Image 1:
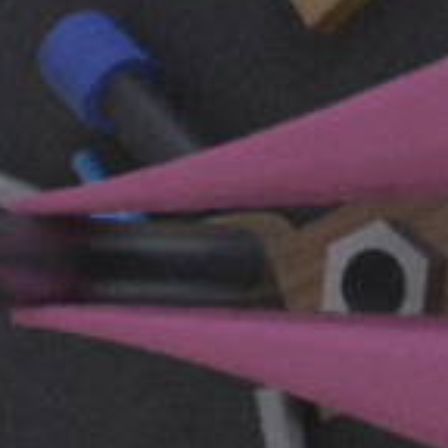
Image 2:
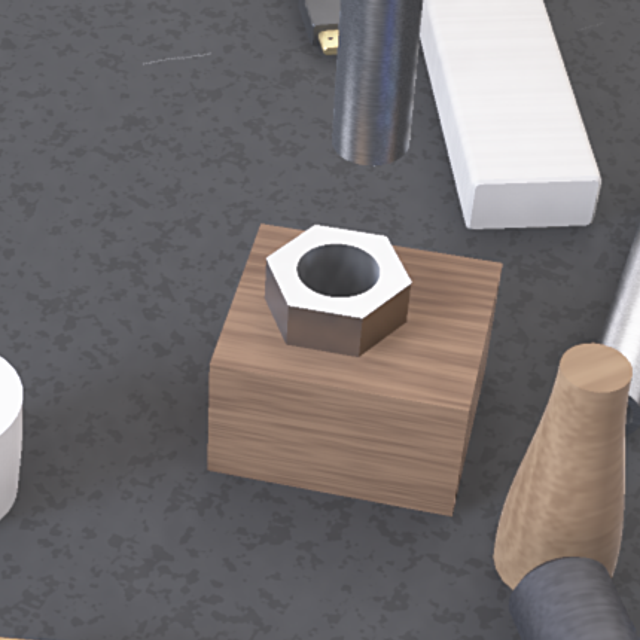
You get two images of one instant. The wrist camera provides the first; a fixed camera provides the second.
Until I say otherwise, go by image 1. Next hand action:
Shift the gripped tube 6 mm down in the image and 7 mm towards the camera. Then push it straight in.
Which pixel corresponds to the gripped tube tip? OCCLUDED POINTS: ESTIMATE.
(236, 261)
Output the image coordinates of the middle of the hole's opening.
(372, 286)
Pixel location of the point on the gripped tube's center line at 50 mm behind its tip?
(11, 259)
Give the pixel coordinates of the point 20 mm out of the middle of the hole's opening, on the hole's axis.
(319, 289)
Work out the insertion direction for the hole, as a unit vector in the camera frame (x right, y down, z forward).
[0.75, -0.01, 0.67]
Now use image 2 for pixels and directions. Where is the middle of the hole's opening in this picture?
(338, 270)
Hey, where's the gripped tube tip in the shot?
(370, 141)
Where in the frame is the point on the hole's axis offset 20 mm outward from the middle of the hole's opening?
(345, 184)
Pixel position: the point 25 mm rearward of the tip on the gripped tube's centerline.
(380, 15)
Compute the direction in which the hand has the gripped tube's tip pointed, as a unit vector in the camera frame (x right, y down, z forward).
[0.02, 0.66, 0.75]
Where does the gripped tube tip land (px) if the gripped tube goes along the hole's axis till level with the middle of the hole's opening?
(355, 300)
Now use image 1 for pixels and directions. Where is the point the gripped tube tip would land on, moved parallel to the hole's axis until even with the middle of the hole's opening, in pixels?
(343, 260)
